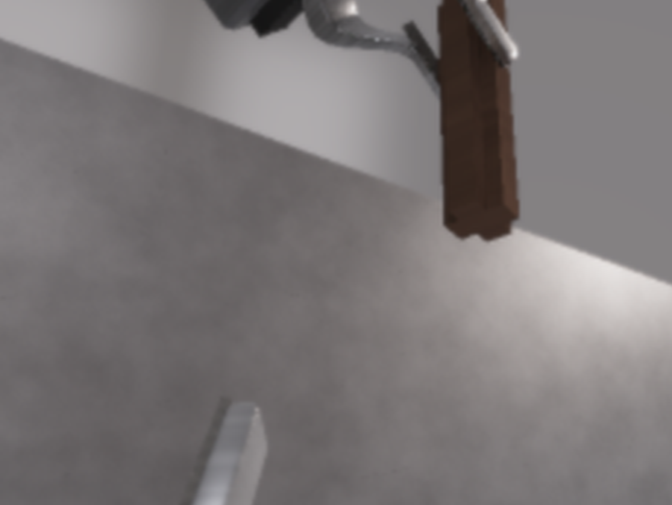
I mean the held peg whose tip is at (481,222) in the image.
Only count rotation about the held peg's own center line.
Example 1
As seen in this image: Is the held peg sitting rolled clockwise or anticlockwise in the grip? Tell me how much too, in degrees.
Clockwise, 15°
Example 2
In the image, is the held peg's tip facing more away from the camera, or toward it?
Toward
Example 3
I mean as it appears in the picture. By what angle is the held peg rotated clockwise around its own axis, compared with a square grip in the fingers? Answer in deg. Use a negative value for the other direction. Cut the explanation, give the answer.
15
